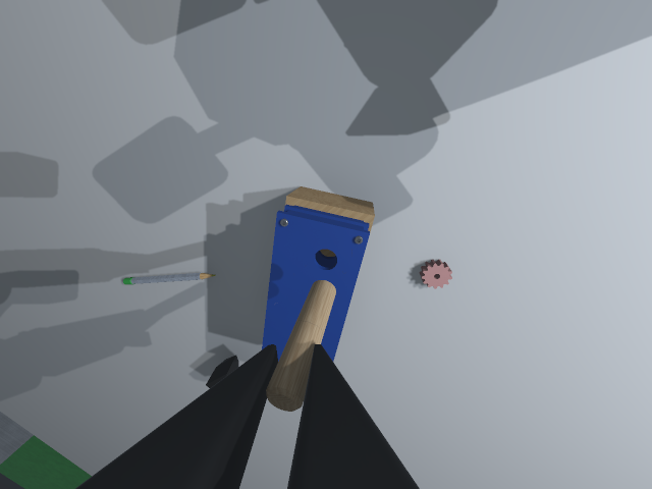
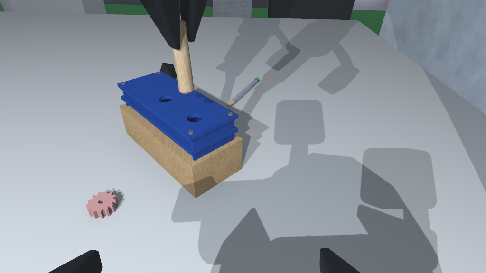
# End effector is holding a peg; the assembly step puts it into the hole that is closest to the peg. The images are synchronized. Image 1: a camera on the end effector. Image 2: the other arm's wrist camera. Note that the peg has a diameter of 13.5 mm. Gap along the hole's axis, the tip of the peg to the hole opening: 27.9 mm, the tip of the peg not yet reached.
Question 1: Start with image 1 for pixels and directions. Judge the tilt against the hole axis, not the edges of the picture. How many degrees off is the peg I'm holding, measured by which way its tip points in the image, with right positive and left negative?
3°

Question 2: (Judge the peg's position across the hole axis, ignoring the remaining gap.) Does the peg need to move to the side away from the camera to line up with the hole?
No

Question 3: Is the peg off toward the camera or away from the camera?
away from the camera

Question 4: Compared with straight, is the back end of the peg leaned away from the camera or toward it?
Away from the camera

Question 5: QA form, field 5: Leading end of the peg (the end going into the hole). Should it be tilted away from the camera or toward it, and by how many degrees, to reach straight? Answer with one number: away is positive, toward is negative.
10°
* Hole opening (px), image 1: (325, 259)
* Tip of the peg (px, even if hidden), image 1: (324, 288)
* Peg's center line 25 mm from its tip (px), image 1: (311, 324)
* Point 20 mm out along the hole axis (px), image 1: (320, 275)
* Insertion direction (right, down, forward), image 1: [0.14, -0.38, 0.91]
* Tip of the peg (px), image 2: (186, 91)
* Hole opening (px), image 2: (194, 117)
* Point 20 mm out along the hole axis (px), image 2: (192, 99)
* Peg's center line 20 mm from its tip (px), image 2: (183, 69)
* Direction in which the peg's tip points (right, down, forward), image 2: [0.05, 0.90, 0.44]
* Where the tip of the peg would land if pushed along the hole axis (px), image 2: (189, 118)
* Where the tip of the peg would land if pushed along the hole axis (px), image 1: (330, 264)

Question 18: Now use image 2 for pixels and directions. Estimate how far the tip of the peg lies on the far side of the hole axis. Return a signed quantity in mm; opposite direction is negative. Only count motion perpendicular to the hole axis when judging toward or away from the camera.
-0.1
